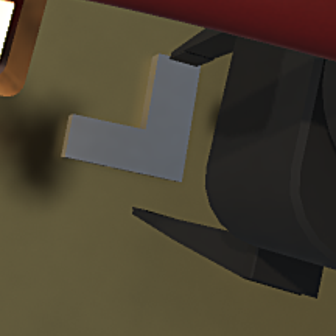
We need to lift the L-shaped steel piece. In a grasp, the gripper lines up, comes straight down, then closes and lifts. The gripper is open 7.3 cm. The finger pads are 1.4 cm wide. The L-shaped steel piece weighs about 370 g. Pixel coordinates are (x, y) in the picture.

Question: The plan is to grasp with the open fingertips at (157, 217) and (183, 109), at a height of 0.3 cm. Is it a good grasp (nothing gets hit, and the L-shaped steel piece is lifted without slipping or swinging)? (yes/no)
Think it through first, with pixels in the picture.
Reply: Way in: a finger hits the L-shaped steel piece at (178, 104).
Answer: no
